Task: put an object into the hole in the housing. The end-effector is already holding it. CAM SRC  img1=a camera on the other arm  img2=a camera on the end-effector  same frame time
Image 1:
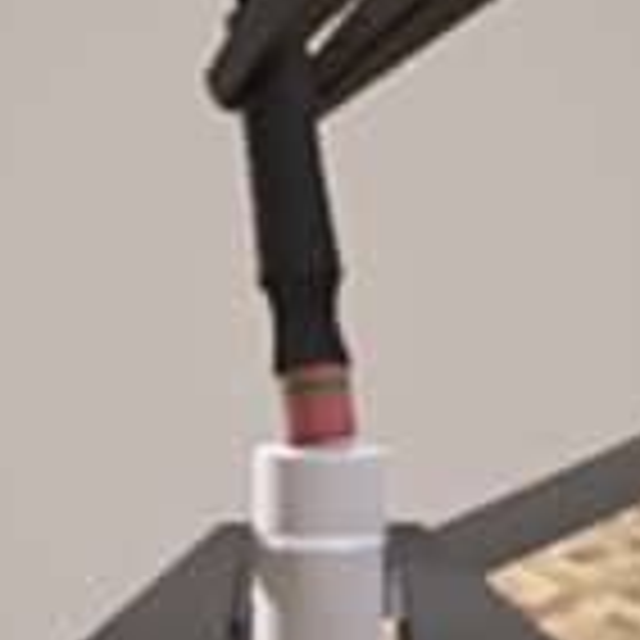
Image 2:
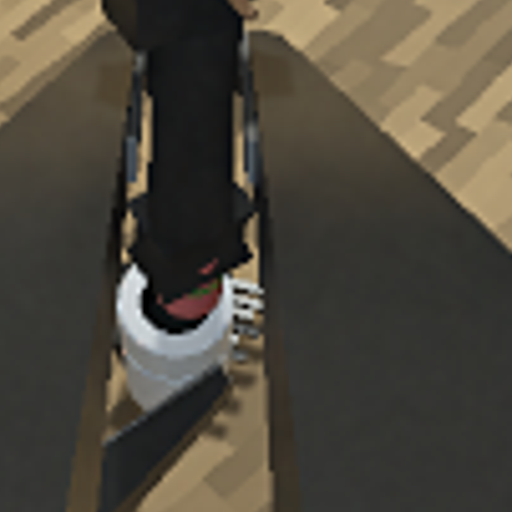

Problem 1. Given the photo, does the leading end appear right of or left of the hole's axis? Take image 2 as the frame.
right
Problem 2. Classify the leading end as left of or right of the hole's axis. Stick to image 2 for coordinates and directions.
right
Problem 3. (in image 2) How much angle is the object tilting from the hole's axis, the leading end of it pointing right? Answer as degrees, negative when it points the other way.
-0.6
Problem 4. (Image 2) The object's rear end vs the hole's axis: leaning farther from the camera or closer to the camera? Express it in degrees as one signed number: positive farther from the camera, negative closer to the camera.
9.8
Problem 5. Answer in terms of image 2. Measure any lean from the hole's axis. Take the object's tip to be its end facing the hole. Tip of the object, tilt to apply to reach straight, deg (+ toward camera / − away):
-9.8°
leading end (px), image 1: (322, 441)
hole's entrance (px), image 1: (321, 449)
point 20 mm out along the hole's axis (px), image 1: (322, 275)
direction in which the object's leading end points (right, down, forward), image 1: [0.13, 0.98, -0.16]
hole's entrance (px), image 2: (175, 301)
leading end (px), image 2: (189, 291)
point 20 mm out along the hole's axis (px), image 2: (174, 236)
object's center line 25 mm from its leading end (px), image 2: (191, 174)
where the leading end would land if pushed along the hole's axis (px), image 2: (189, 294)
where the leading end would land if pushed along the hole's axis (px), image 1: (322, 448)
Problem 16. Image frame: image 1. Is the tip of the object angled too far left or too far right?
Too far right
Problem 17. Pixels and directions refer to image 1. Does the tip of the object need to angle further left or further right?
Further left
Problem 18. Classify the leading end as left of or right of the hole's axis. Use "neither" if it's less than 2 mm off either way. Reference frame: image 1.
neither
